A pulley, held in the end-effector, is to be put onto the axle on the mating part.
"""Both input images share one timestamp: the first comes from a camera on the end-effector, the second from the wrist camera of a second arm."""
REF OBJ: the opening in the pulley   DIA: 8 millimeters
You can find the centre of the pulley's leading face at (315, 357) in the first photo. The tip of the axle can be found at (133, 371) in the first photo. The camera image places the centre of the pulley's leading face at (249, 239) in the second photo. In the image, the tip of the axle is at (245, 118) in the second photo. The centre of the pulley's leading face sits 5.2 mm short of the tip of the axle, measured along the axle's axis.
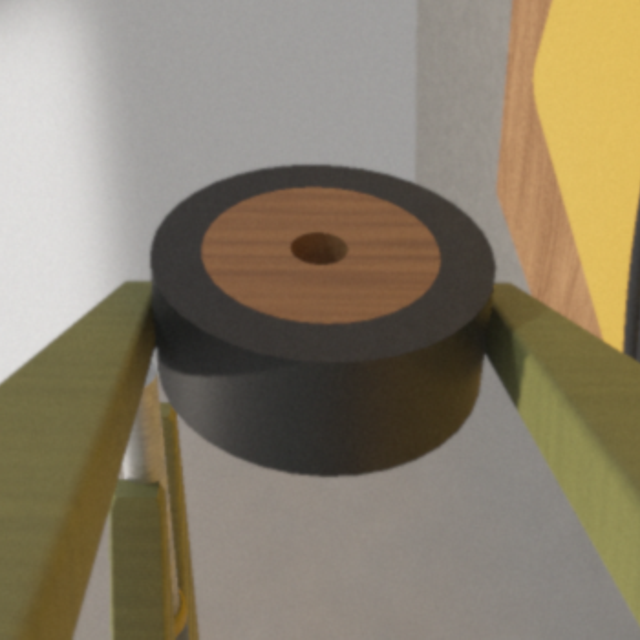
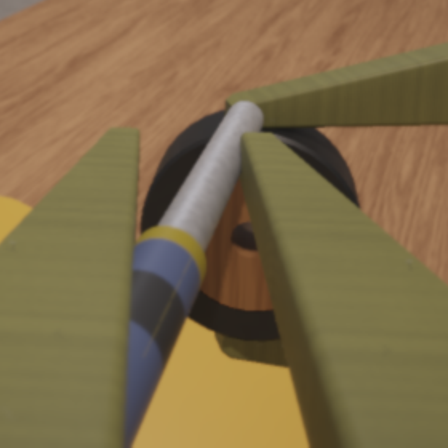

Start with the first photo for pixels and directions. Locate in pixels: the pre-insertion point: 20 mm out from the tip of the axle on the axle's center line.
(122, 275)
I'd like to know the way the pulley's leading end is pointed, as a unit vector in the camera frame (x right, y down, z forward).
[0.04, 0.88, 0.48]
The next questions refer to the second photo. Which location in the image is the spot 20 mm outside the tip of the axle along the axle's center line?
(258, 93)
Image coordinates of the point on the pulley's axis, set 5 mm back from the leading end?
(250, 230)
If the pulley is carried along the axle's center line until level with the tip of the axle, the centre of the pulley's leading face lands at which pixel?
(246, 250)
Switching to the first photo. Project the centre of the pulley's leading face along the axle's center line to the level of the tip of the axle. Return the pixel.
(314, 382)
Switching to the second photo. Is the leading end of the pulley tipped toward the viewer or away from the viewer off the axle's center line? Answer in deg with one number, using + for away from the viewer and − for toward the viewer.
-2
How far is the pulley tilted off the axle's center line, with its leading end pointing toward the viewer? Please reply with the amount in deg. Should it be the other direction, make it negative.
2
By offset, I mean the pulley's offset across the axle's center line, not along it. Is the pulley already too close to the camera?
No
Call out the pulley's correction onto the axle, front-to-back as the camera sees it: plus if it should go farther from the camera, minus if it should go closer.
-25.9 mm
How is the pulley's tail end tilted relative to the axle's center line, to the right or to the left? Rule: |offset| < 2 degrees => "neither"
left
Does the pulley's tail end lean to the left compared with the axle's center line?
yes
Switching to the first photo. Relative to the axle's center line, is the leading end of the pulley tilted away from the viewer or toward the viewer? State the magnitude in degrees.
toward, 6 degrees
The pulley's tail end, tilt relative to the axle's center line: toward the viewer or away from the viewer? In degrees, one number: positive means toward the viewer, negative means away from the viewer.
-6
